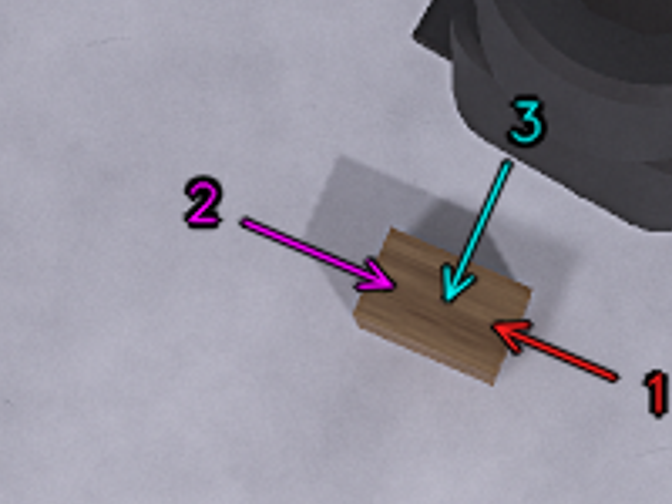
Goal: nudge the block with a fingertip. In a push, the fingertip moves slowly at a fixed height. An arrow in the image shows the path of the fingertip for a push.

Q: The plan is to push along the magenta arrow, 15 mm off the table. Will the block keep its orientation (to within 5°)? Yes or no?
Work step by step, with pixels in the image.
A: The push goes from (244, 222) to (389, 285).
In the image, it goes mostly right.
The center of mass is at (443, 308).
The push's line passes through the center of mass.
Pushing right, through the center of mass, slides it with almost no turn.
Answer: Yes
